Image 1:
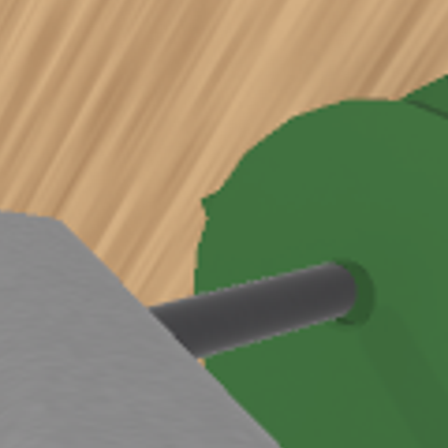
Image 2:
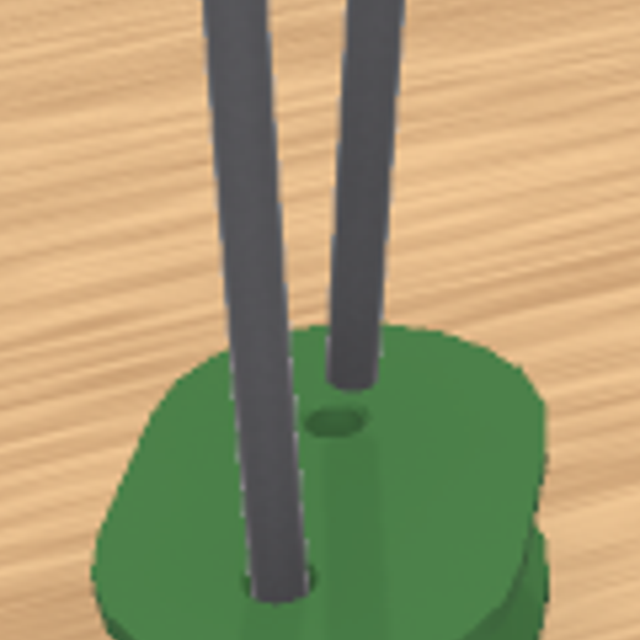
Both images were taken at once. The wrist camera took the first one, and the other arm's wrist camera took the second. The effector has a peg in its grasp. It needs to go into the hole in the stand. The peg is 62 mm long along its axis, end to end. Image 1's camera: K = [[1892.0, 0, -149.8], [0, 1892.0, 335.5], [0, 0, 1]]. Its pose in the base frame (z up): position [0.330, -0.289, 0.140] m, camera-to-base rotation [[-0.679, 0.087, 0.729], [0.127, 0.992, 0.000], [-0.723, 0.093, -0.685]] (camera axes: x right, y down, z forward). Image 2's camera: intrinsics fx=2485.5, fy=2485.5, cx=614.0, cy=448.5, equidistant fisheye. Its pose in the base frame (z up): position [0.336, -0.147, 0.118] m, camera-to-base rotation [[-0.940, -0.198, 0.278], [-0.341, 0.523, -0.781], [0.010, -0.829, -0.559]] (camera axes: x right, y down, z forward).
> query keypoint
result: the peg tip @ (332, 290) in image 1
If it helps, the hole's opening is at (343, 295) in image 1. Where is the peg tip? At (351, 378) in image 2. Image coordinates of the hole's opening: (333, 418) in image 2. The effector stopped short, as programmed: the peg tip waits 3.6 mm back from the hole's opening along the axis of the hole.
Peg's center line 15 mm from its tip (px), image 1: (238, 315)
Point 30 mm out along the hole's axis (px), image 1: (89, 331)
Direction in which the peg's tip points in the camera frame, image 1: [0.62, -0.13, 0.77]
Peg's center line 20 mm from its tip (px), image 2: (365, 154)
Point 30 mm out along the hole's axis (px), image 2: (313, 57)
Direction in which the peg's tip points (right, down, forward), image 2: [-0.11, 0.77, 0.63]
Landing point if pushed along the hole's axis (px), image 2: (353, 418)
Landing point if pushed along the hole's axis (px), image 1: (358, 286)
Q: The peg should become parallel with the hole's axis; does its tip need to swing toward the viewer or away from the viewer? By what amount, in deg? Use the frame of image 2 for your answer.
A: Toward, 6 deg
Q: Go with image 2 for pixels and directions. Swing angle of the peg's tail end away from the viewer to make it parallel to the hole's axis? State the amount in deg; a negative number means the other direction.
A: +6
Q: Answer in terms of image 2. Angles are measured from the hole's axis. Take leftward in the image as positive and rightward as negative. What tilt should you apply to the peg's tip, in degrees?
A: -5°
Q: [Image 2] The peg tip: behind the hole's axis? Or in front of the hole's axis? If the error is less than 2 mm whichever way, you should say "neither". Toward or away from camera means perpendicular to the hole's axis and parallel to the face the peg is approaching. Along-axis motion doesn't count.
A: neither
